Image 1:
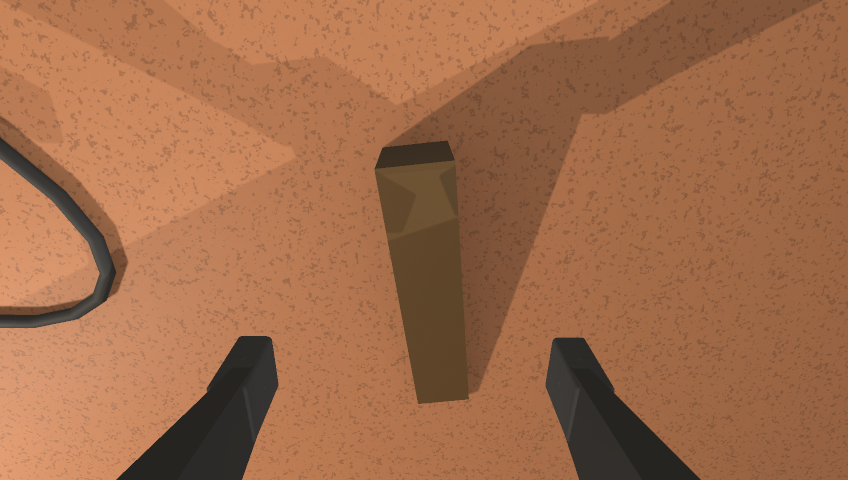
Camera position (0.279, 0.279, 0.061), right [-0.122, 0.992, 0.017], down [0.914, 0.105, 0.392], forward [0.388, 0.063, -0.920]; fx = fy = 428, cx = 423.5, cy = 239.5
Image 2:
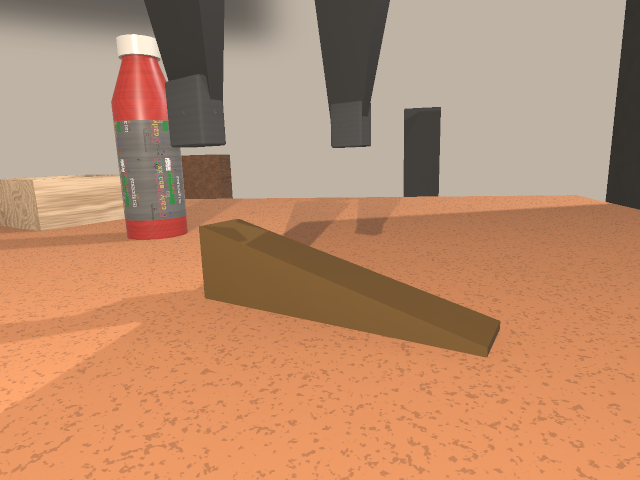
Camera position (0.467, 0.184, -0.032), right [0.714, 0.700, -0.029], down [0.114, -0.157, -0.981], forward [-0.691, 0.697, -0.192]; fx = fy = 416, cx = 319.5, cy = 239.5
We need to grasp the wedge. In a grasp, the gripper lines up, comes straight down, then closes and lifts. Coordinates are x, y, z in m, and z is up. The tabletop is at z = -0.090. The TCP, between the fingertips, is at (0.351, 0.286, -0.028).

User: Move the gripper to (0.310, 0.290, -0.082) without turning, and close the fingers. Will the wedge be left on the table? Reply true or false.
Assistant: false
